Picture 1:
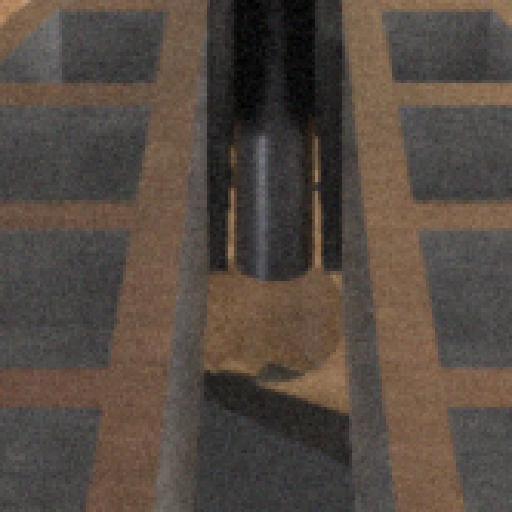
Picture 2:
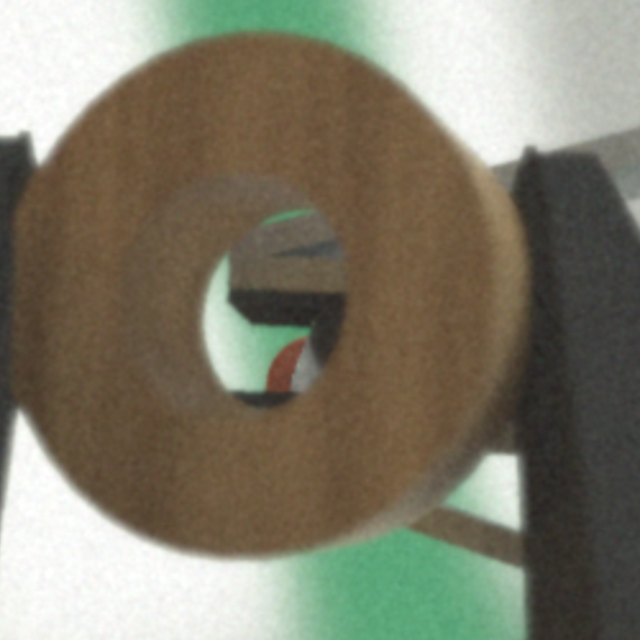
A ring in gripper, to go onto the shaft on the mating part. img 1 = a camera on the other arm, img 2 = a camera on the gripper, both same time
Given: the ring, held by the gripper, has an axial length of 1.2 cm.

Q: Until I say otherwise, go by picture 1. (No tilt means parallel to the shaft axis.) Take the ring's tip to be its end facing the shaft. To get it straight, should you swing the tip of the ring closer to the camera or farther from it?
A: farther
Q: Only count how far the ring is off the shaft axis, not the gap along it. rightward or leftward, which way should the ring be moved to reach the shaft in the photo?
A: rightward
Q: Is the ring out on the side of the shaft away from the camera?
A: Yes
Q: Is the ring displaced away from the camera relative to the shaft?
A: Yes
